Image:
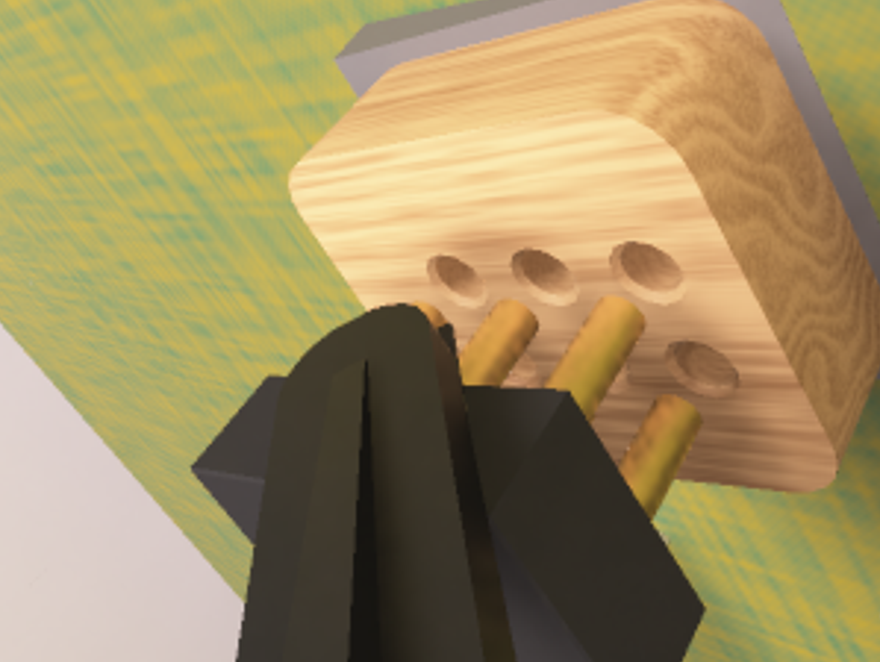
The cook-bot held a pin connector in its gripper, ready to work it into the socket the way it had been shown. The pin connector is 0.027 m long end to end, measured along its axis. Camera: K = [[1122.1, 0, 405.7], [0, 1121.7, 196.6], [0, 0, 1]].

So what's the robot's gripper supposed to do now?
It's lined up and straight, so push it straight in.
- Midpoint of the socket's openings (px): (571, 323)
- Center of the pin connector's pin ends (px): (545, 362)
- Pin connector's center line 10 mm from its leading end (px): (495, 439)
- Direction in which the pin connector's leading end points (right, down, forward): [0.53, -0.62, 0.57]
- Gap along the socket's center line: 6 mm
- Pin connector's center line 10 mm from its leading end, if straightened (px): (495, 439)
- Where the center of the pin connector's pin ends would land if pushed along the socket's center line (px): (571, 323)
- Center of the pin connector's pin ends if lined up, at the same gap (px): (545, 362)
